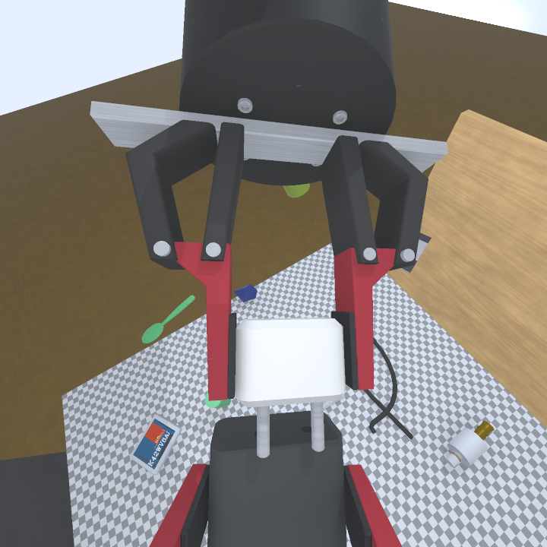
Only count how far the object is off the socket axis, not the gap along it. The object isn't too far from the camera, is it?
No, it isn't.

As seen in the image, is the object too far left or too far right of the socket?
Too far right

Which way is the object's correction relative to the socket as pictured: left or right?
Left

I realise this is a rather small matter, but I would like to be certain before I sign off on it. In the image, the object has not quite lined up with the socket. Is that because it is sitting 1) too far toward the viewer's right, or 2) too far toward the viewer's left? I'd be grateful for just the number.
1
